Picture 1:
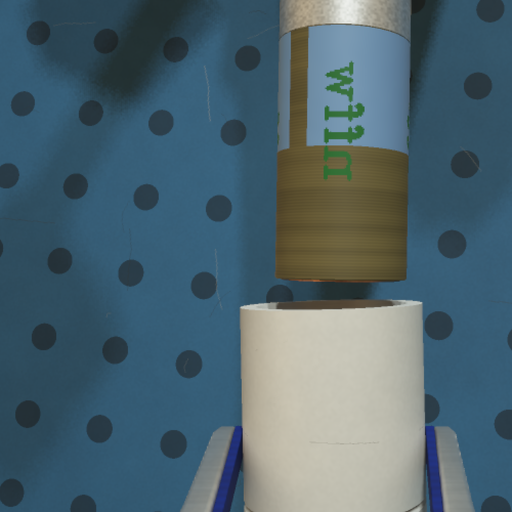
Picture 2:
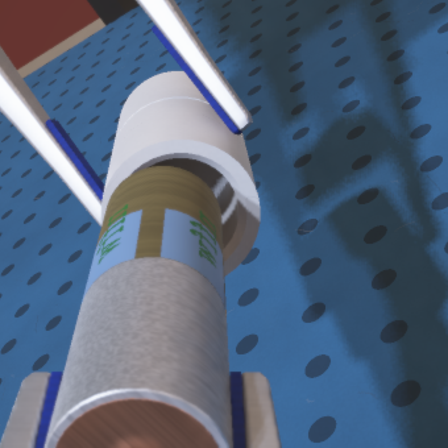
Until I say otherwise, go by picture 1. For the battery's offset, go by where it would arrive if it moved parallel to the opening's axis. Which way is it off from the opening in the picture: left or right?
Right

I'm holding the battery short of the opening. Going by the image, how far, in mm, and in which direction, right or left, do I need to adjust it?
1.6 mm, left

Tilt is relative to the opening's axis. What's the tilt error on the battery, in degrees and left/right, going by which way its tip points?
2° left

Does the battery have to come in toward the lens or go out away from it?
out
